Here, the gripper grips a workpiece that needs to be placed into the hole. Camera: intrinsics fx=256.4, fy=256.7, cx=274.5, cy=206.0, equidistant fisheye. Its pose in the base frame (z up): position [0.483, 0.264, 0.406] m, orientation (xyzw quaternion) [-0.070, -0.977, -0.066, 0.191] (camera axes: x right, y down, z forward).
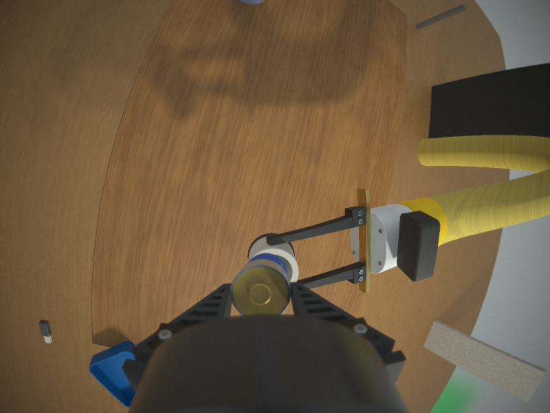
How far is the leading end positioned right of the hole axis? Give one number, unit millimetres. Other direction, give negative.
-5.3
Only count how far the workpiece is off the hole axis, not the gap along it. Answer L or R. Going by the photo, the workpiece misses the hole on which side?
L
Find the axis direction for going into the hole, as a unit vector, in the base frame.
[-0.35, 0.00, -0.94]
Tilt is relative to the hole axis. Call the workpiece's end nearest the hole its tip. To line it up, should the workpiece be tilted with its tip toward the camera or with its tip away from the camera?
Tilt it 14° with its tip toward the camera.
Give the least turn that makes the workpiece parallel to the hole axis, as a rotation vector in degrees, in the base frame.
[-13, -2, 5]
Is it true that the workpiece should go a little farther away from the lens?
Yes
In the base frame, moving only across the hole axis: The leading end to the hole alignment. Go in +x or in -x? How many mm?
4.6 mm -x
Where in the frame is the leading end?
(266, 273)
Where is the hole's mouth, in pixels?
(272, 273)
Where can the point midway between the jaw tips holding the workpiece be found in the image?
(261, 287)
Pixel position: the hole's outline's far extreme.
(273, 290)
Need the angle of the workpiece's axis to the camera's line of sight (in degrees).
11
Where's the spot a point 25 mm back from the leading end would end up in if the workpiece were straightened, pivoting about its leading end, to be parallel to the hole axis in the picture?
(266, 288)
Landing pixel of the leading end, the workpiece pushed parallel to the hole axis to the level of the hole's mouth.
(265, 267)
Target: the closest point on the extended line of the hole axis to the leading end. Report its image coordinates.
(273, 280)
